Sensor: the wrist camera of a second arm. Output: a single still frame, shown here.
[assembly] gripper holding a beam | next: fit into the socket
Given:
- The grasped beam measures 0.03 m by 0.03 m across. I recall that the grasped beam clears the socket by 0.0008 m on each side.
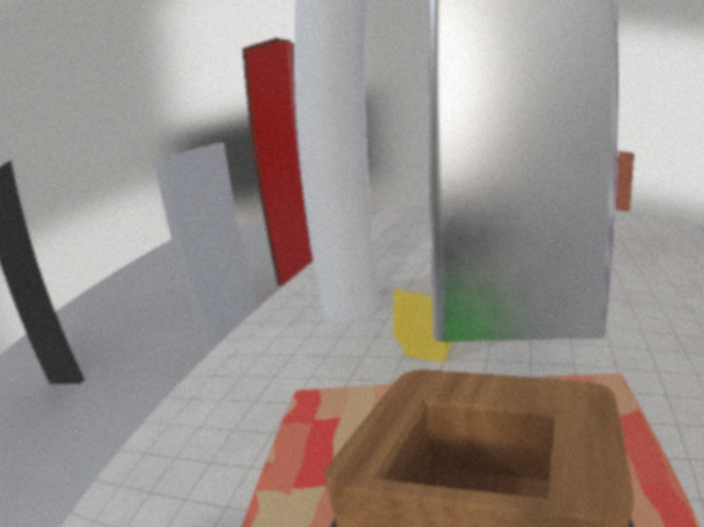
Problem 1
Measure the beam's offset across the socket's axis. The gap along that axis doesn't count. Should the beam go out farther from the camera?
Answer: No
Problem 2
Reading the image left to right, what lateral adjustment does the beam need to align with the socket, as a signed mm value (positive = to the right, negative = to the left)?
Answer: -6.2 mm
